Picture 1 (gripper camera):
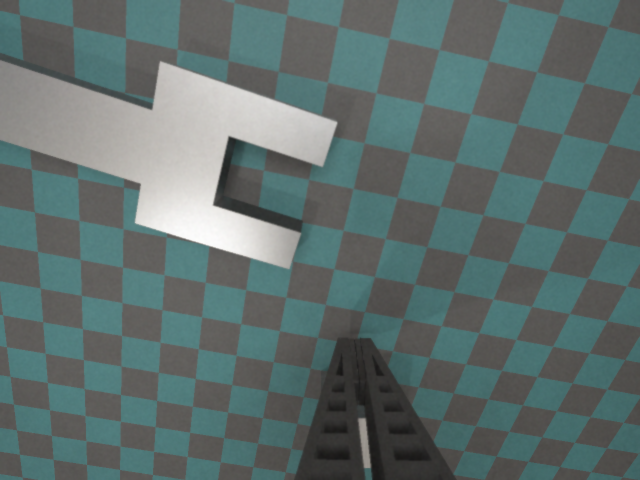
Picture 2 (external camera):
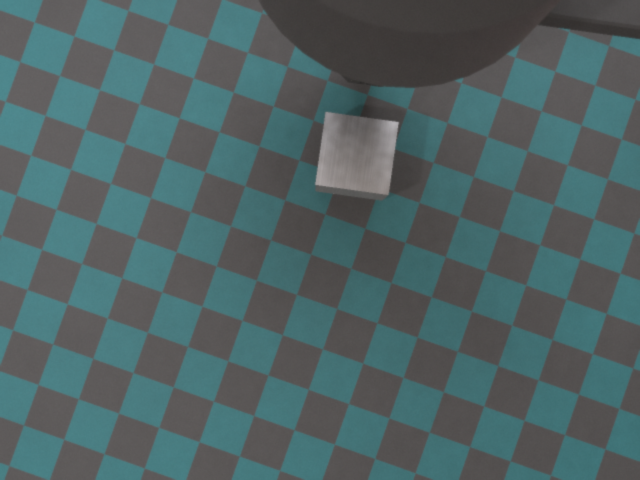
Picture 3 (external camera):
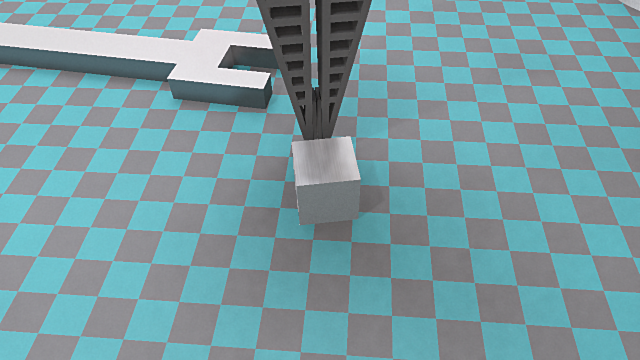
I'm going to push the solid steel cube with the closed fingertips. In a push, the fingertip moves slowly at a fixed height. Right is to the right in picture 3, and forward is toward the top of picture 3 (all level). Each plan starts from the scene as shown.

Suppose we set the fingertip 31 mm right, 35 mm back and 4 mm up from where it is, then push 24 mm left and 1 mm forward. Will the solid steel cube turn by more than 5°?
Yes

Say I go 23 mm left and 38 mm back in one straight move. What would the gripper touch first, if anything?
The solid steel cube

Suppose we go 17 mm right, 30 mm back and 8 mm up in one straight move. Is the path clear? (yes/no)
no

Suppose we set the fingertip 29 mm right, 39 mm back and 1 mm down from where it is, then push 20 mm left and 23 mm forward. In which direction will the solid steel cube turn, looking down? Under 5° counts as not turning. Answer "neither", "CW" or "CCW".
CCW

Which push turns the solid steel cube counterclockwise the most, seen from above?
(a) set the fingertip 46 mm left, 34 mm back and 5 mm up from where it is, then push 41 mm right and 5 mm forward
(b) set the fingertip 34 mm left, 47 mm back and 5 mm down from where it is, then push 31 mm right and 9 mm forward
(b)

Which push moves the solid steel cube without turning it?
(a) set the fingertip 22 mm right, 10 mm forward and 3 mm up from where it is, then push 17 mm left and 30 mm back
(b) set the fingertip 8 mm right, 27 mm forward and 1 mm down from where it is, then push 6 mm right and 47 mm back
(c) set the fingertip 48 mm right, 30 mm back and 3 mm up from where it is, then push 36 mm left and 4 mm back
(a)

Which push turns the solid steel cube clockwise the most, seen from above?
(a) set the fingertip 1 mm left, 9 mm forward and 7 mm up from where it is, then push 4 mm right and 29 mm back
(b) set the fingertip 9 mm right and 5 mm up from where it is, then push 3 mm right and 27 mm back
(b)

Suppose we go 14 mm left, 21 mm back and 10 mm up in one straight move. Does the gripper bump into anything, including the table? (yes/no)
yes
